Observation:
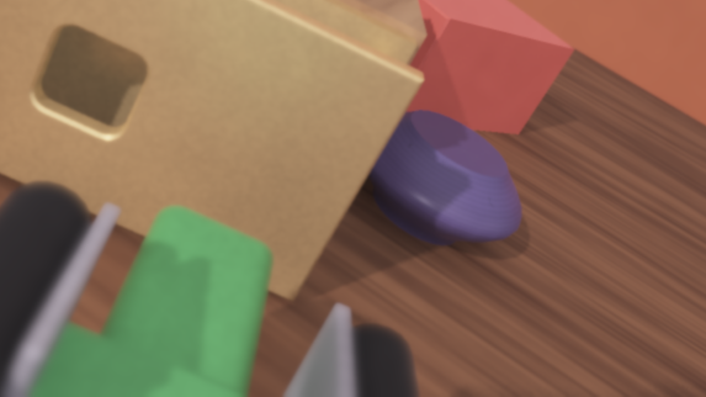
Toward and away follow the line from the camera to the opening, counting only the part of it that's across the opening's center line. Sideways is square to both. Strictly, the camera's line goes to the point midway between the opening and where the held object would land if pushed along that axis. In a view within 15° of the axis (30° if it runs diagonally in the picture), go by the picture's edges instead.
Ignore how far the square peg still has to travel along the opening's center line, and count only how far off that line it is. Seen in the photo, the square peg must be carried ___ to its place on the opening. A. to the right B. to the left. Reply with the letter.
B
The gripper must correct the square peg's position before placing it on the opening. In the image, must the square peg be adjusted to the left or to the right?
To the left
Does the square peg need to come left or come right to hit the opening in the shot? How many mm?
Left, 19.1 mm
